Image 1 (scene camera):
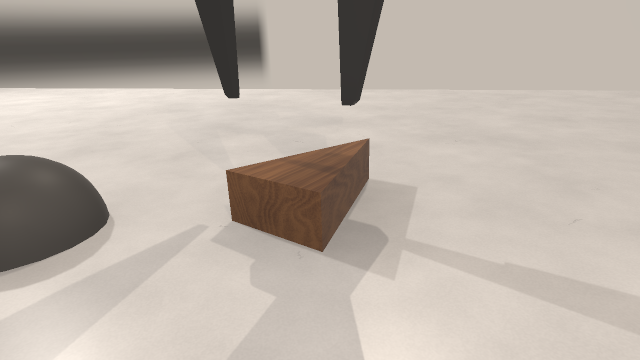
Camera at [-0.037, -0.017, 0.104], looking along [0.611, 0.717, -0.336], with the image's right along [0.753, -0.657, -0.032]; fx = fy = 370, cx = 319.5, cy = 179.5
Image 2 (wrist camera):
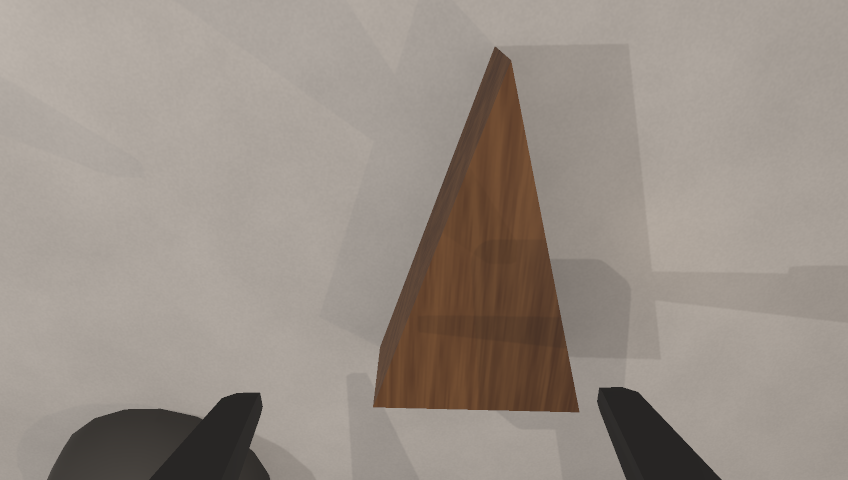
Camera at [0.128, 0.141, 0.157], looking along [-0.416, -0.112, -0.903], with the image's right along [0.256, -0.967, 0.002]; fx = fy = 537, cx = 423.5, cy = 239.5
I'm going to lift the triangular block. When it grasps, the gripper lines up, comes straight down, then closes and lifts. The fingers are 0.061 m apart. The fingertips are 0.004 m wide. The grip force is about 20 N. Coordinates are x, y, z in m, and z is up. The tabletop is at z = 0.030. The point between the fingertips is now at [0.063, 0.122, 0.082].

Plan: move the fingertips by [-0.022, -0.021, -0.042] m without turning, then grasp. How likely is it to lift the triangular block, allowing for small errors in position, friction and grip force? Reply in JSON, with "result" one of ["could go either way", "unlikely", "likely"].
{"result": "likely"}

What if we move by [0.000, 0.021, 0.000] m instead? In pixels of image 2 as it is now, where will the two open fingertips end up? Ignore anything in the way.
[143, 376] and [488, 371]

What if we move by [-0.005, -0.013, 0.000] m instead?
[325, 434] and [649, 429]

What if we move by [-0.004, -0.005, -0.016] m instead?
[302, 368] and [589, 363]

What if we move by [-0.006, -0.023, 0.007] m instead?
[373, 476] and [716, 471]
